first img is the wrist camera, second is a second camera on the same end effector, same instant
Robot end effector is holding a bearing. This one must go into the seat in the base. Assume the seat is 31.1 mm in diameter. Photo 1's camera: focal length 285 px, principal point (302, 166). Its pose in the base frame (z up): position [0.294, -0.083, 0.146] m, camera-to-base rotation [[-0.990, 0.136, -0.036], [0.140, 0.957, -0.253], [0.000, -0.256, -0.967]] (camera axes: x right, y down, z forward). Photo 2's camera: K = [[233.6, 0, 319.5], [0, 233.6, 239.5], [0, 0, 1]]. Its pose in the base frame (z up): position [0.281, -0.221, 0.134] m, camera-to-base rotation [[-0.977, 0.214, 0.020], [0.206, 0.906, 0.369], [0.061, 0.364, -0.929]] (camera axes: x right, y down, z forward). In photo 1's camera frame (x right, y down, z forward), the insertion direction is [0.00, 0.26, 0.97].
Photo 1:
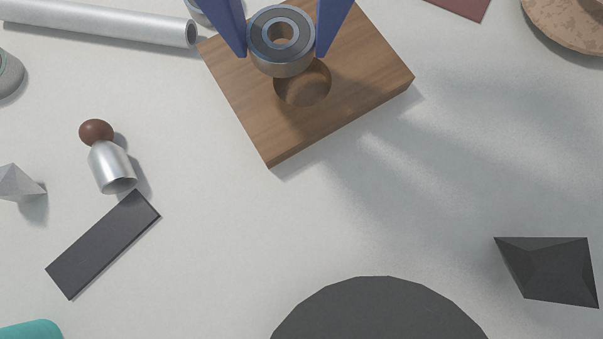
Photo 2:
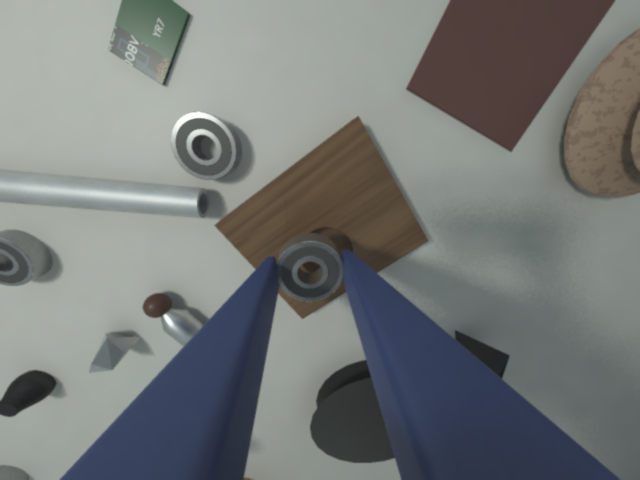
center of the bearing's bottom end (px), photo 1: (282, 49)
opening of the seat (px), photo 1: (302, 80)
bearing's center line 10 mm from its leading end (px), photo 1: (280, 33)
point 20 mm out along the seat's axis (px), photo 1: (302, 56)
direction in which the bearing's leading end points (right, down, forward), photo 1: [0.00, 0.26, 0.97]
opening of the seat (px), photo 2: (326, 252)
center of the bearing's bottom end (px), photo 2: (309, 262)
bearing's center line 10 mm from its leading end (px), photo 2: (310, 272)
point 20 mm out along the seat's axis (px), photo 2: (329, 269)
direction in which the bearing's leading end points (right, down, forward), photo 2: [-0.06, -0.36, 0.93]
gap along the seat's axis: 19.0 mm
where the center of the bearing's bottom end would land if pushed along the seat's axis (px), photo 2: (309, 246)
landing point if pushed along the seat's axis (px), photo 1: (284, 72)
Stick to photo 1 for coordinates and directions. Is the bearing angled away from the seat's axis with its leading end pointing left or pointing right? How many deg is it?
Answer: 0°
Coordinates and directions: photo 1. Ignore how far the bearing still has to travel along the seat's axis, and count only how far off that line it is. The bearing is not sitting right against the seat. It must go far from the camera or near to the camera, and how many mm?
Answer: Near to the camera, by 5.1 mm.
